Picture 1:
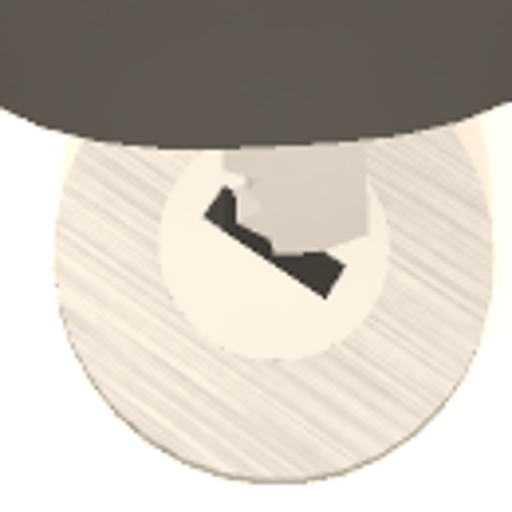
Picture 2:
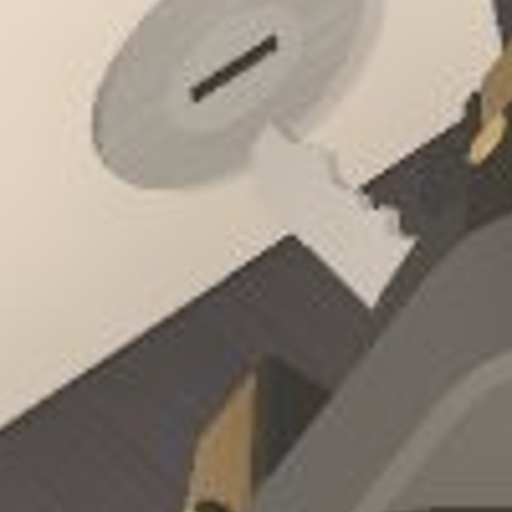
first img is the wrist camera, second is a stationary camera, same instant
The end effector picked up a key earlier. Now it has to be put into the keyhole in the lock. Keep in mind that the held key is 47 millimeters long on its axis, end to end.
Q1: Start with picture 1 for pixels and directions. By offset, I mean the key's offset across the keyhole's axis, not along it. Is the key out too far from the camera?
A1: No
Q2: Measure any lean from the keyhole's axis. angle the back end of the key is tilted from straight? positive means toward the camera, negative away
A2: +2°
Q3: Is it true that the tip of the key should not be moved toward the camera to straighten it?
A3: No
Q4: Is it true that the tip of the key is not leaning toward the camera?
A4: Yes
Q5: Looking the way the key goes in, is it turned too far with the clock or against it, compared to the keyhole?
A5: Against it
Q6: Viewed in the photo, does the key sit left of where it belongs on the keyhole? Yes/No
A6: No
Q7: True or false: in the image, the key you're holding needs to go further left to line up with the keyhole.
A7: True
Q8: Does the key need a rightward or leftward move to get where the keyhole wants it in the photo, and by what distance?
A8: Leftward, 1.3 mm
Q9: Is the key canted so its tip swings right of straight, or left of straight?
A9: Right
